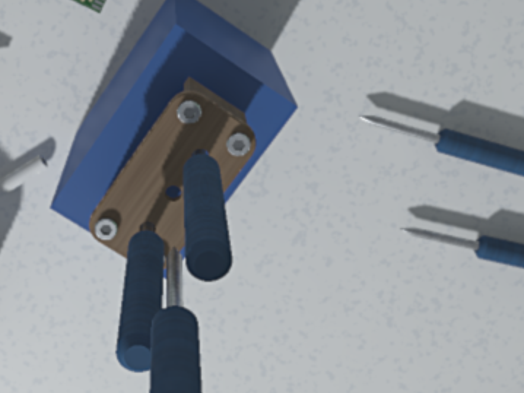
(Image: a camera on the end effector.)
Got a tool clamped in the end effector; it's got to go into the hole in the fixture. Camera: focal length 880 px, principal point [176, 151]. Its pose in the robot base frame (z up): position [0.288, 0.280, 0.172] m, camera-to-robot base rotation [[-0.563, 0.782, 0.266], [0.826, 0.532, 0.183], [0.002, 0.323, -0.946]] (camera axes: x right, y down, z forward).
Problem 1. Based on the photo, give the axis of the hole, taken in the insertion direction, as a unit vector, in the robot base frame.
[0.00, 0.00, -1.00]
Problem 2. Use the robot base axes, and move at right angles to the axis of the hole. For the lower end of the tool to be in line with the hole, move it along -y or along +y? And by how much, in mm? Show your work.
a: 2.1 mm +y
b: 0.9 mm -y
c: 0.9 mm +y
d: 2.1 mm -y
Move right ≈ -0.3 mm, along [-0.56, 0.83, 0.00]
Move farther from the camera ≈ -1.1 mm, along [0.83, 0.56, 0.00]
y: -0.3 × 0.83 + -1.1 × 0.56 = -0.9 mm
Answer: b
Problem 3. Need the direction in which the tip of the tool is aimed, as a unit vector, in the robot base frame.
[-0.04, -0.03, -1.00]
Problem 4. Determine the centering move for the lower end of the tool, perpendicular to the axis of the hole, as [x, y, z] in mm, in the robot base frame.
[-0.8, -0.8, 0.0]
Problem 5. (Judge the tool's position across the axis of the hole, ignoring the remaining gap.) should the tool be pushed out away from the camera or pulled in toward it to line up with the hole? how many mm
pulled in toward the camera, 1.1 mm
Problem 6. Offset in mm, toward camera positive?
-1.1 mm
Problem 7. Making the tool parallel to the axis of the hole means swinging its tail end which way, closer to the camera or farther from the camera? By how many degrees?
3° closer
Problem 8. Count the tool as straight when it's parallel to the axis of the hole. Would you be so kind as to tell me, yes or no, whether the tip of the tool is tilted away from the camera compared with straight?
No
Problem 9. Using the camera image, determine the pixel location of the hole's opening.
[173, 193]
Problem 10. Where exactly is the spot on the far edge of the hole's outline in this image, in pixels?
[173, 201]
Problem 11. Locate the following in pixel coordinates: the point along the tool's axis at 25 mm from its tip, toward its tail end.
[174, 299]
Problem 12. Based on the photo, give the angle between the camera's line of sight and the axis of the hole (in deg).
22
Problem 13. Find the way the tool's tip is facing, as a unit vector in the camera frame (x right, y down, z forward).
[-0.01, -0.37, 0.93]
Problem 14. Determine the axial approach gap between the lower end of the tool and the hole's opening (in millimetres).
34.0
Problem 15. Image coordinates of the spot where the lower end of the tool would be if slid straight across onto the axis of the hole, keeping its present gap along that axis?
[173, 243]
